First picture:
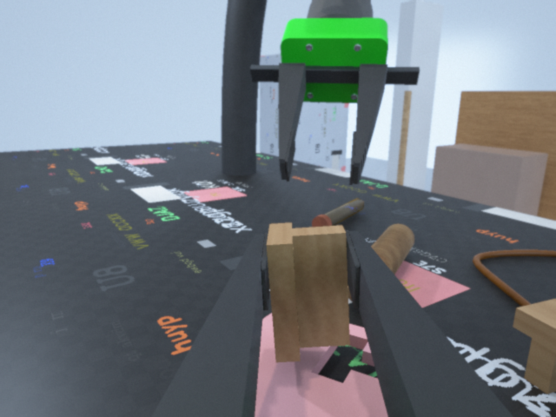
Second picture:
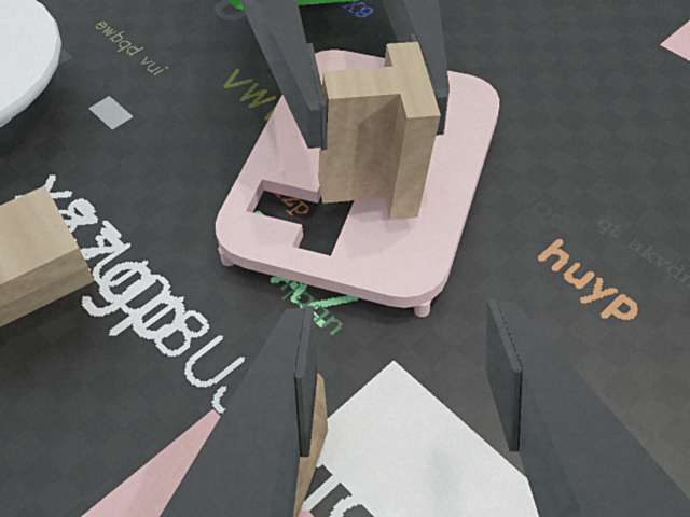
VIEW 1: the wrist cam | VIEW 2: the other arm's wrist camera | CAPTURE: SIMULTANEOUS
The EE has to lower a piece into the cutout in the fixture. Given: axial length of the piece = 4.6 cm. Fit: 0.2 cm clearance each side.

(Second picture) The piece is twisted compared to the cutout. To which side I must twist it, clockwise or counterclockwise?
Clockwise

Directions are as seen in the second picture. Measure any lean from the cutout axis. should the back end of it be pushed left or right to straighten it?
left

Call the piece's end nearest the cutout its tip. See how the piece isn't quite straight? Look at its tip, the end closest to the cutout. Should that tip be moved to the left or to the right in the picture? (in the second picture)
Right

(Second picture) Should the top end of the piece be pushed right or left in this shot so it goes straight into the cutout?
Left.

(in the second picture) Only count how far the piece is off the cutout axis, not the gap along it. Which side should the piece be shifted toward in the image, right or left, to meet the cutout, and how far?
Left, 22 mm

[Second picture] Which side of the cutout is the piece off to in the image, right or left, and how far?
Right, 22 mm

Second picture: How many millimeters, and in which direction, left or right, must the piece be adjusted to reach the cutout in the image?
22 mm, left

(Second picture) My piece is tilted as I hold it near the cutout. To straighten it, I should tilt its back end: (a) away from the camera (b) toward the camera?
a
